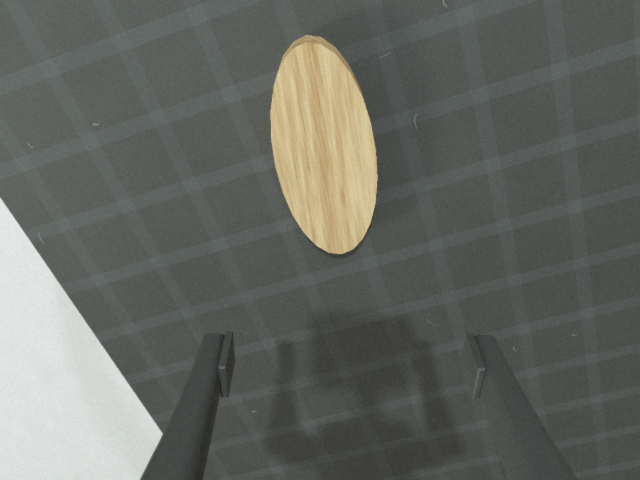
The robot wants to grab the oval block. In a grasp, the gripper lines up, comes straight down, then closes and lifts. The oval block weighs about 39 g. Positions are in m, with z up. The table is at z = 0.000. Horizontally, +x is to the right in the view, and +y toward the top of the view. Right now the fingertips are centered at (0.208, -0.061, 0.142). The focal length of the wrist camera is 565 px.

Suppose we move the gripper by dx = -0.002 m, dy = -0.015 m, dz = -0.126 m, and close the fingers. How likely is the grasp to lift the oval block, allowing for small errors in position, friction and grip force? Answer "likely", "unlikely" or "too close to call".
too close to call
